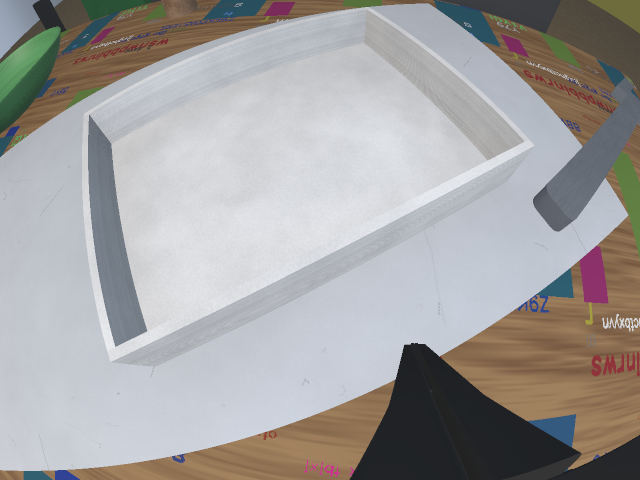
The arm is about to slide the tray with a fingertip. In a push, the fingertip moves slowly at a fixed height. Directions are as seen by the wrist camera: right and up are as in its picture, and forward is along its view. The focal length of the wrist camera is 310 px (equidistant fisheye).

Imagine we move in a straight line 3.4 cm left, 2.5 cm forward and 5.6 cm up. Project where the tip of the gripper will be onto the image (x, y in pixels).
(319, 201)

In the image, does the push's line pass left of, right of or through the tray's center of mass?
Through it

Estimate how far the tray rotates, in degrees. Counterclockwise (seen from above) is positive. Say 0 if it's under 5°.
0
